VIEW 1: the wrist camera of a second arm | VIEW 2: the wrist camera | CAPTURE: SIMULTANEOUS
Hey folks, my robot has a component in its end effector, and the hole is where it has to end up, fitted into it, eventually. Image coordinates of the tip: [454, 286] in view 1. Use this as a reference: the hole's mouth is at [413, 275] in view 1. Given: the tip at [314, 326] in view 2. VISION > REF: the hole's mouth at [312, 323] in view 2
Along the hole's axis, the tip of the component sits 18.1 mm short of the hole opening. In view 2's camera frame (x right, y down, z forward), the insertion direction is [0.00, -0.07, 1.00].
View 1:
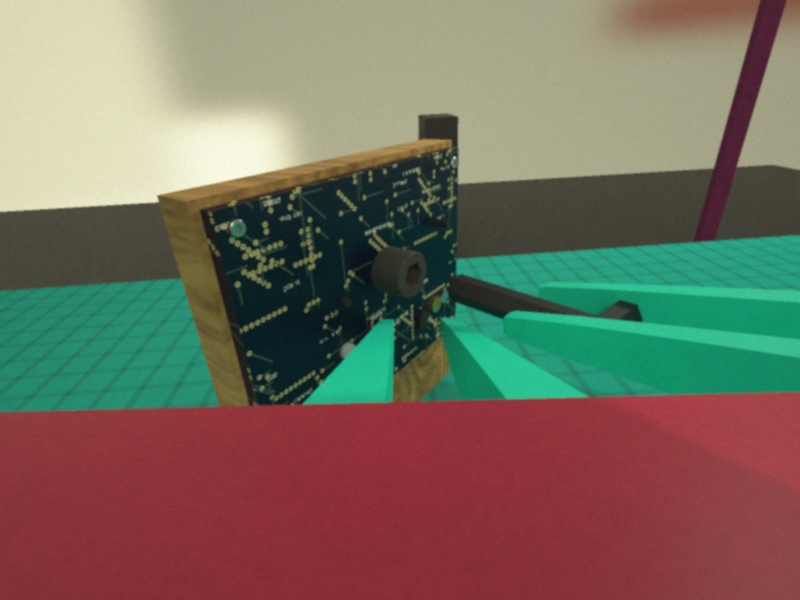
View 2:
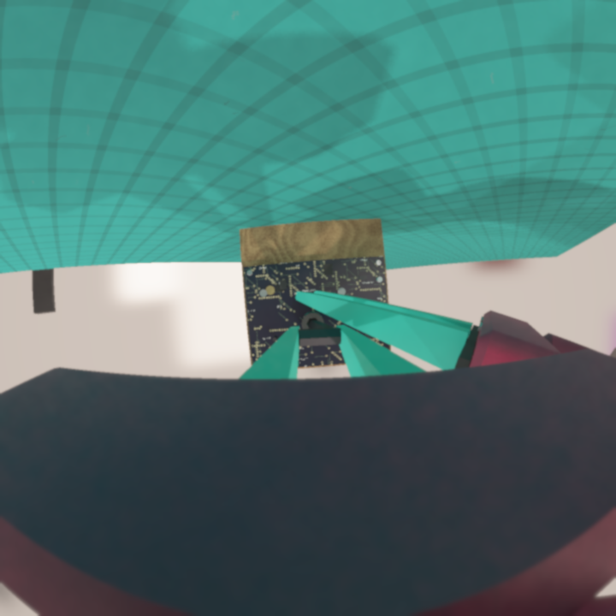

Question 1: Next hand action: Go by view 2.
Tilt the component's back end 9° to the left, pivoting on its tip. Turn it 3° anticlockwise, as seen from its back end. Shift the component 0.7 mm to the left. Then slide it straight in.
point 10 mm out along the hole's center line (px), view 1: [436, 281]
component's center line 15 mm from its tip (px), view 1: [490, 298]
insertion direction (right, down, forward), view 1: [-0.80, -0.24, 0.55]
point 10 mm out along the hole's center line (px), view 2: [313, 325]
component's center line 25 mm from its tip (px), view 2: [321, 330]
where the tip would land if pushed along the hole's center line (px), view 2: [313, 323]
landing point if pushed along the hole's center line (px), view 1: [412, 276]

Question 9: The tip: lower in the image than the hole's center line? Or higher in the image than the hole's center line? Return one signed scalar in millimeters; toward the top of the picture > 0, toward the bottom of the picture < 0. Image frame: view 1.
-0.3
